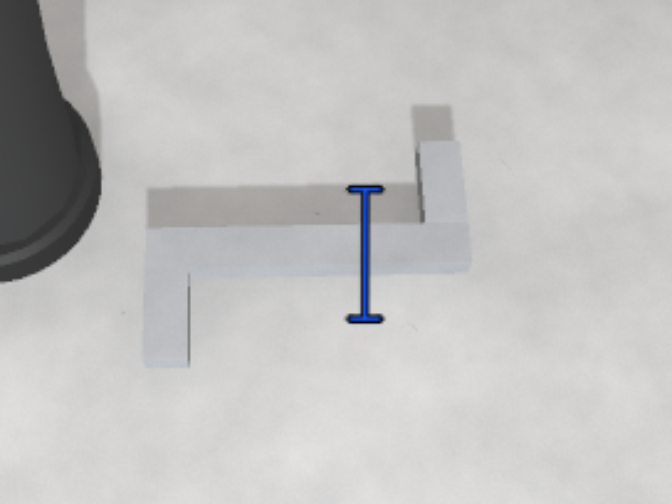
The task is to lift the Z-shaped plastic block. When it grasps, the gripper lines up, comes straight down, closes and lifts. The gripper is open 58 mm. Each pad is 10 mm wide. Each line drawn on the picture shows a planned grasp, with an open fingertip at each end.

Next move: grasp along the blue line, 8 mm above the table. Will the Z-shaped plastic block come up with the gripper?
Yes.
